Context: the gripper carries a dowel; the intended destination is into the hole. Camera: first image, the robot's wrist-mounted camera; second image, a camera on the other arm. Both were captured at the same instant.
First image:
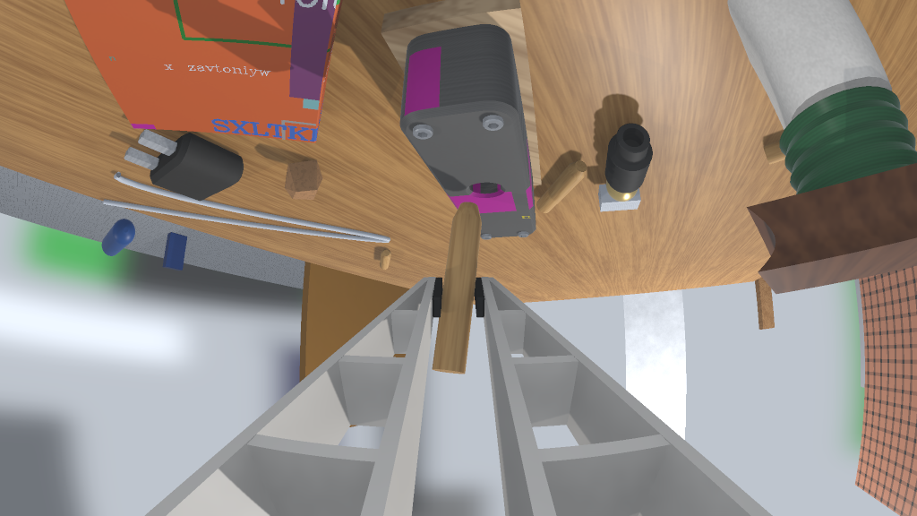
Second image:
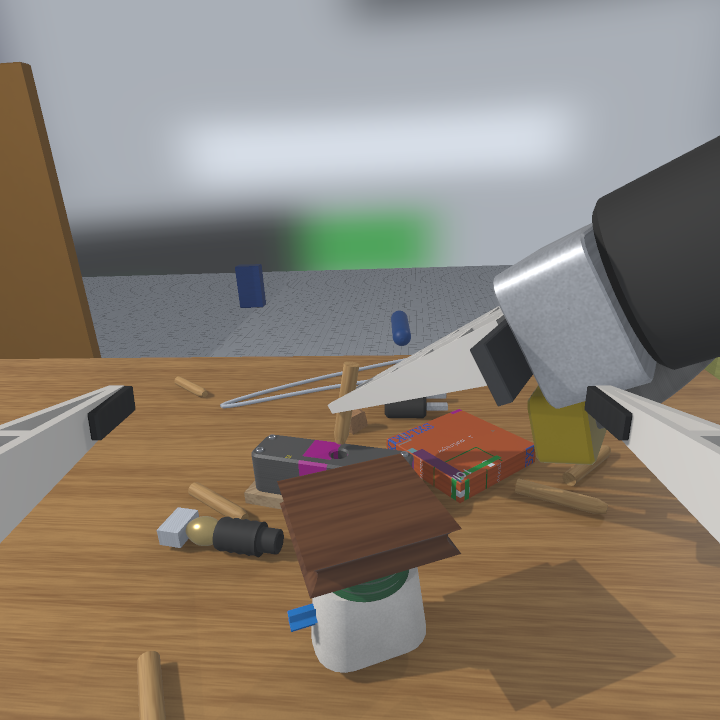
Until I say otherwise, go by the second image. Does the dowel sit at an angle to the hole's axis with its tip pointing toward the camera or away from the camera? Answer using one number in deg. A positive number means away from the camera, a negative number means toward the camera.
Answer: 0
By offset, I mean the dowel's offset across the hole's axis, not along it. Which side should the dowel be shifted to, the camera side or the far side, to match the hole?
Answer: The camera side, 5 mm.
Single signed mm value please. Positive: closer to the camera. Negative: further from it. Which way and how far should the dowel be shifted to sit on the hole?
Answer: 5
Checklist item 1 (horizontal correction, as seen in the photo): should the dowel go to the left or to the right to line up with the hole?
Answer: Left
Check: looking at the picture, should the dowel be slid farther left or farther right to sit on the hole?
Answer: Farther left
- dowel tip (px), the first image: (469, 206)
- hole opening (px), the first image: (485, 190)
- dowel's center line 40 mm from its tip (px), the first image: (452, 338)
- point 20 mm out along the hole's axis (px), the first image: (487, 255)
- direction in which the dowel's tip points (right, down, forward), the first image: [0.12, -0.92, 0.37]
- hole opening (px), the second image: (338, 453)
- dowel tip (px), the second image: (340, 442)
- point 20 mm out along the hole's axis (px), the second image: (336, 422)
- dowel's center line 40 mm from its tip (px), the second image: (349, 379)
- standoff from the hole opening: 4 mm
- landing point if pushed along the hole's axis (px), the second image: (340, 448)
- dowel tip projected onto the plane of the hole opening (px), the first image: (468, 193)
